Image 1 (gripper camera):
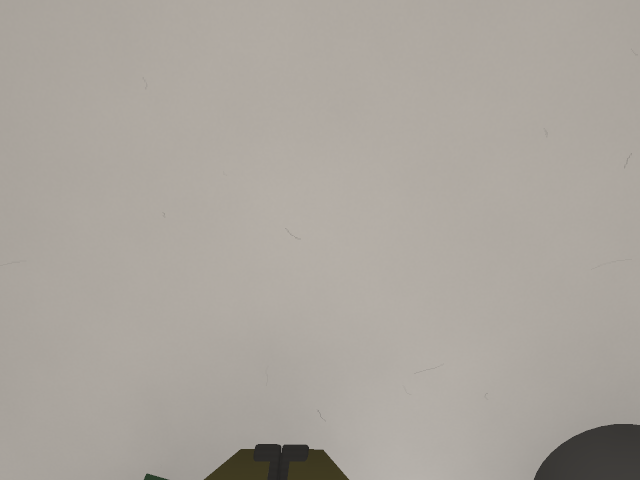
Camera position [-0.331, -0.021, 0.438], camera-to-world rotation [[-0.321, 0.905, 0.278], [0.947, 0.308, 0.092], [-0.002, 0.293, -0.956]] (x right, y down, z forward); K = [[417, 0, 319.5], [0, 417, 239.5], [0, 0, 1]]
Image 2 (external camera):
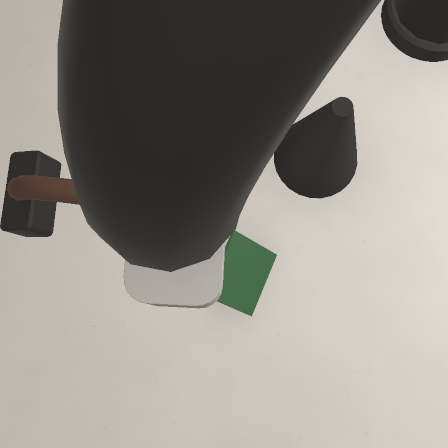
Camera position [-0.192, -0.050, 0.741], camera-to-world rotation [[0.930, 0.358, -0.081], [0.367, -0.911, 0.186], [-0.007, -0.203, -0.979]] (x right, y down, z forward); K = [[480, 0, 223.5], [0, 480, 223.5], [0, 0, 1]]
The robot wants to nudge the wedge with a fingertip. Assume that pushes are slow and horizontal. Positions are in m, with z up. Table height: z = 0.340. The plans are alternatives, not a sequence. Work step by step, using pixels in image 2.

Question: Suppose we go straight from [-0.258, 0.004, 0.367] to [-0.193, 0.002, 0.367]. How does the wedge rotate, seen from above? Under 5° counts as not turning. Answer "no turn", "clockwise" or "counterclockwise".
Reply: Center of mass: [235, 271]
Path: [175, 227] to [250, 259]
Looking along the push, its line passes 0.012 m left of the center of mass.
Pushing on the left turns it clockwise.
Answer: clockwise

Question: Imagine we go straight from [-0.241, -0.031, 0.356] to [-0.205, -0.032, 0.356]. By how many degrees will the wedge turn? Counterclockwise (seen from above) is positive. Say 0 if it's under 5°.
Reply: Center of mass: [235, 271]
Path: [179, 277] to [220, 295]
Looking along the push, its line passes 0.022 m right of the center of mass.
Pushing on the right turns it counterclockwise.
Answer: 27

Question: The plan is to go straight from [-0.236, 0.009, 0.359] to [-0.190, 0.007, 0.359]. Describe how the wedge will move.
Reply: Center of mass: [235, 271]
Path: [204, 234] to [256, 256]
Looking along the push, its line passes 0.017 m left of the center of mass.
Pushing on the left turns it clockwise.
Answer: It slides, and turns clockwise by about 40° (seen from above).
